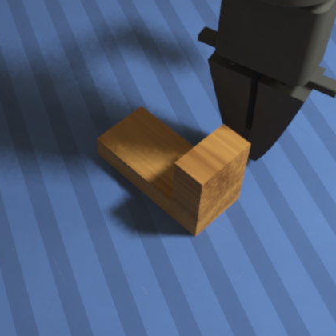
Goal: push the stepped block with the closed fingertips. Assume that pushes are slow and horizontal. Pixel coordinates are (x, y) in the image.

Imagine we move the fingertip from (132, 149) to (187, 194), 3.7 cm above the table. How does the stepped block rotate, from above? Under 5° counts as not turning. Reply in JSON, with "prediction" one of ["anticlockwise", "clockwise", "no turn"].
{"prediction": "anticlockwise"}
